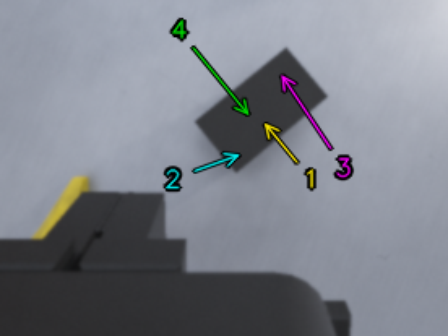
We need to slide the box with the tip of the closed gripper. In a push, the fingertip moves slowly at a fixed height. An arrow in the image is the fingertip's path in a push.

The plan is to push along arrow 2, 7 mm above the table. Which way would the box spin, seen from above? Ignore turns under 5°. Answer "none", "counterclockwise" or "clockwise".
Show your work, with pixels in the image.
The push goes from [194, 171] to [237, 155].
In the image, it goes mostly right.
The center of mass is at [258, 112].
The push's line passes below the center of mass.
Pushing right, below the center of mass, turns it counterclockwise.
Answer: counterclockwise
